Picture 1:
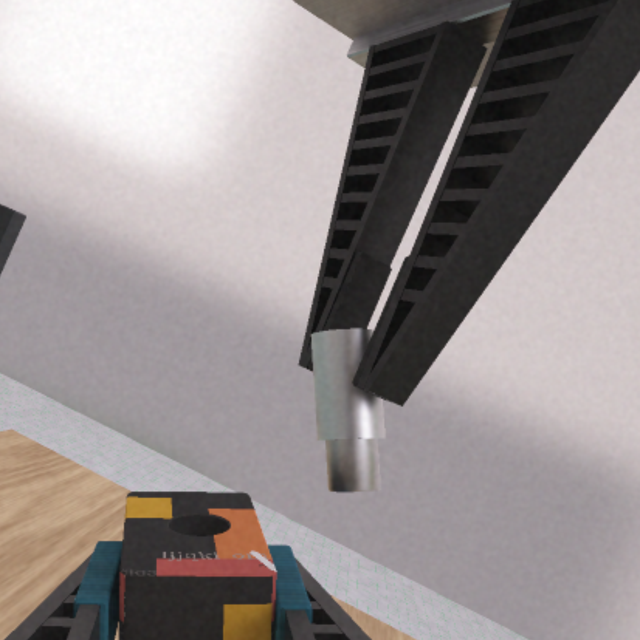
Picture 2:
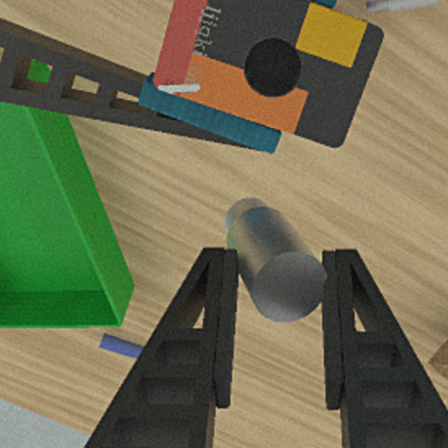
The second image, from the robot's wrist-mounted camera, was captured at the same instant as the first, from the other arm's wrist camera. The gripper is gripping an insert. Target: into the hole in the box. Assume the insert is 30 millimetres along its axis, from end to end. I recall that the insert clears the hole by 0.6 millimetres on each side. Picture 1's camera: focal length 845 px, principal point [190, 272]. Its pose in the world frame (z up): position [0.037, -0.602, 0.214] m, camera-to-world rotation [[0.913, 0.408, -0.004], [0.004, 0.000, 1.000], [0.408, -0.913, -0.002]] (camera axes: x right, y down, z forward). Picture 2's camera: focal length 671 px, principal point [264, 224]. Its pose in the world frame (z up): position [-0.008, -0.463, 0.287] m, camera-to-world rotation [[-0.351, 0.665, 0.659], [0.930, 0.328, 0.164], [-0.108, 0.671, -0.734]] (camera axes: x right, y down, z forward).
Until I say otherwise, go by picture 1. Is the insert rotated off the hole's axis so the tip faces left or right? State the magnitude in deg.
Right, 5 degrees
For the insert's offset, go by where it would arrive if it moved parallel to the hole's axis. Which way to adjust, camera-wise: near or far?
Near.
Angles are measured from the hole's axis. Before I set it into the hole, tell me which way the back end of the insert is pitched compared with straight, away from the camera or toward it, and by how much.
Away from the camera by 16°
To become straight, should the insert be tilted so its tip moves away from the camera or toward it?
It should be tilted so its tip moves away from the camera.
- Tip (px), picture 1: [354, 490]
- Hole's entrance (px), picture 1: [199, 524]
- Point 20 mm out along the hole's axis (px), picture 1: [201, 414]
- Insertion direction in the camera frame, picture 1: [-0.02, 1.00, 0.07]
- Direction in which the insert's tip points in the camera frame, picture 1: [0.03, 0.98, -0.21]
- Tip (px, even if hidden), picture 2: [248, 219]
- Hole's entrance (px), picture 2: [273, 67]
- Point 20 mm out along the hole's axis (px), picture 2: [271, 82]
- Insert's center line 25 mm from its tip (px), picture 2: [282, 275]
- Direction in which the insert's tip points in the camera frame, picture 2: [-0.25, -0.38, 0.89]
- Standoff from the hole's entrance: 4.8 mm
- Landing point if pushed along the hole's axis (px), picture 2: [249, 211]
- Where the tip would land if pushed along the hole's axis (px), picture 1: [353, 516]
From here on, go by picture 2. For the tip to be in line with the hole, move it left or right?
Right
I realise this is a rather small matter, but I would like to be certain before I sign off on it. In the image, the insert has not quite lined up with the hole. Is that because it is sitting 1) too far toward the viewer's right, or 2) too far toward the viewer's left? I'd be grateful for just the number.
2
